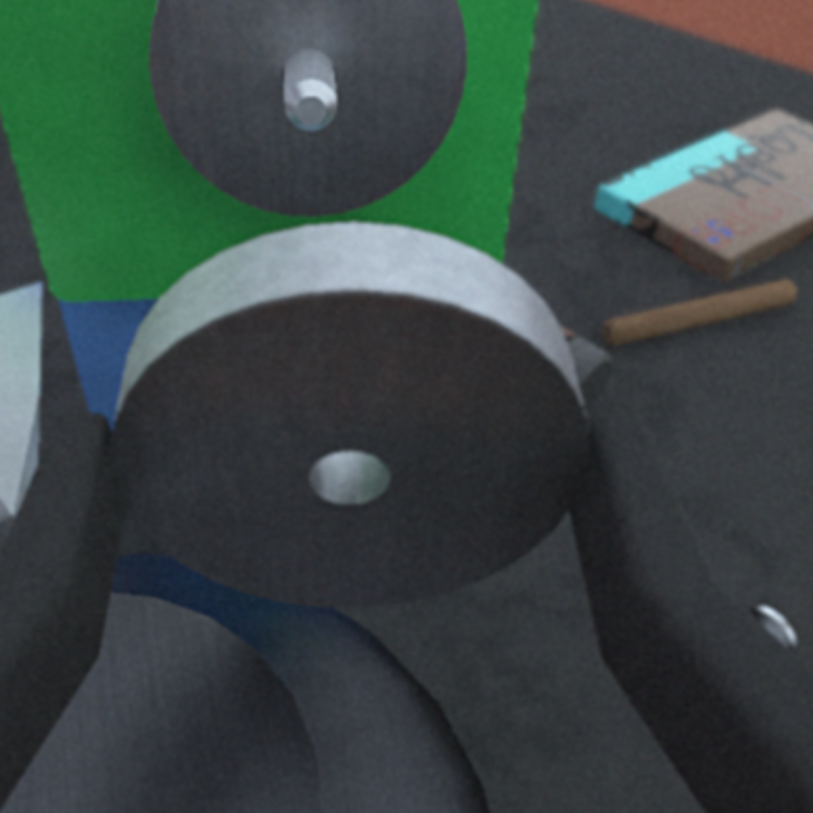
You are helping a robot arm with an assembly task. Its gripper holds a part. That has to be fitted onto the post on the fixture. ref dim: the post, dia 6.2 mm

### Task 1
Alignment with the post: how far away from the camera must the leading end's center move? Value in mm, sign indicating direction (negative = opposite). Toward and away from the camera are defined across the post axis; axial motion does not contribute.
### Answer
-5.8
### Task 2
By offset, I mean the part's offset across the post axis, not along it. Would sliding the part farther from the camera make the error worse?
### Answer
Yes
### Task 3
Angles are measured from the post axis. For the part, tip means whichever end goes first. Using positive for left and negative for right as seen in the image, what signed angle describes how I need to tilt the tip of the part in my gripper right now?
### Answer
2°
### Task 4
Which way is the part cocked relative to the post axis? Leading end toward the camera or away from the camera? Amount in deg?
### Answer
Toward, 3 degrees
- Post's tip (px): (311, 110)
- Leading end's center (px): (348, 410)
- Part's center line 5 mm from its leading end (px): (349, 452)
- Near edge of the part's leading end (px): (337, 221)
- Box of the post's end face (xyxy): [296, 95, 326, 125]
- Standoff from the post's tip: 46.0 mm
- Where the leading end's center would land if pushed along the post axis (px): (328, 155)
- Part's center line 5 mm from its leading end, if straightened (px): (351, 450)
